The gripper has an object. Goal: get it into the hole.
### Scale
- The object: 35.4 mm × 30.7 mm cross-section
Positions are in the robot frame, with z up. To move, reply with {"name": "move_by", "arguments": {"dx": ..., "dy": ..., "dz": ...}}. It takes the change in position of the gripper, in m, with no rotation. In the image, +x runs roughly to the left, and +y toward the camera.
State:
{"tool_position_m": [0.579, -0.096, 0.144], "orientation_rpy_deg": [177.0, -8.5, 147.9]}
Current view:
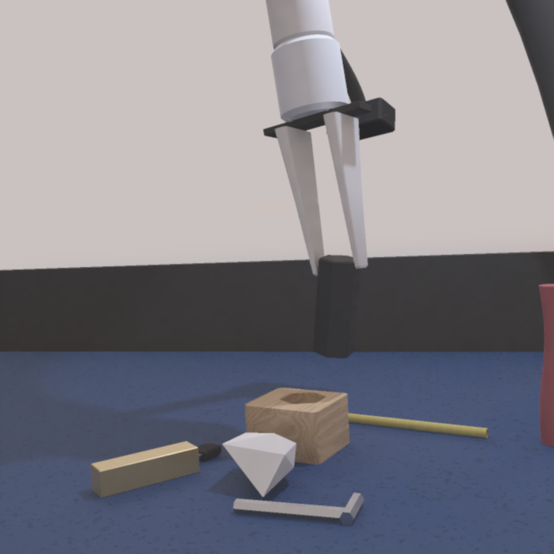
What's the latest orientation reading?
[177.0, -8.5, 147.9]
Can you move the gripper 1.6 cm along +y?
{"name": "move_by", "arguments": {"dx": 0.000, "dy": 0.016, "dz": 0.000}}
